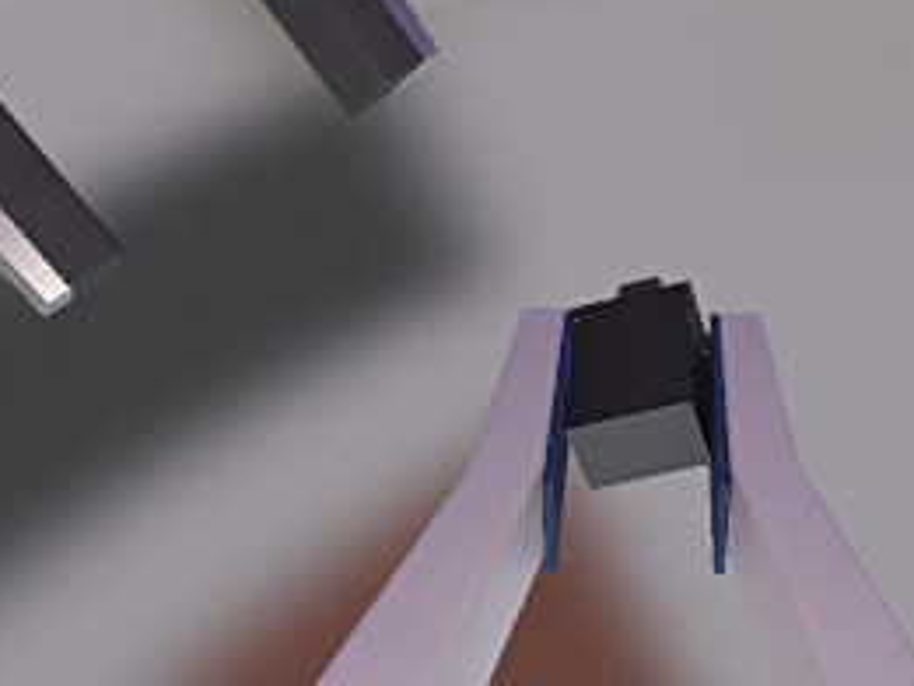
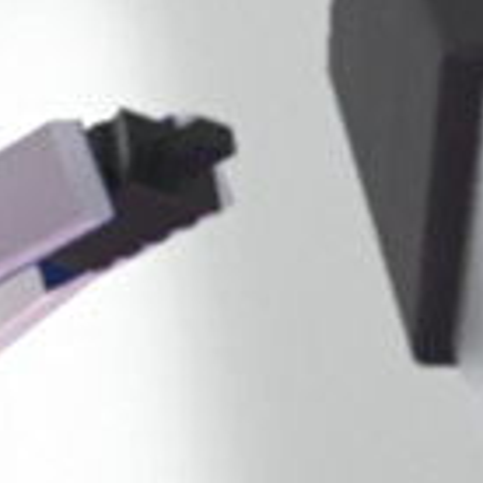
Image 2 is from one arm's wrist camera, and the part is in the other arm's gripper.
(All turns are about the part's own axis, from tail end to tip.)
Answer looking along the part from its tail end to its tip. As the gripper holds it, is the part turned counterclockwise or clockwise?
counterclockwise
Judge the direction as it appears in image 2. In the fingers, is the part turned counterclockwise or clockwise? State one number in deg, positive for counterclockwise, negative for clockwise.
-18
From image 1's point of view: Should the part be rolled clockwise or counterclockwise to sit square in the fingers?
clockwise
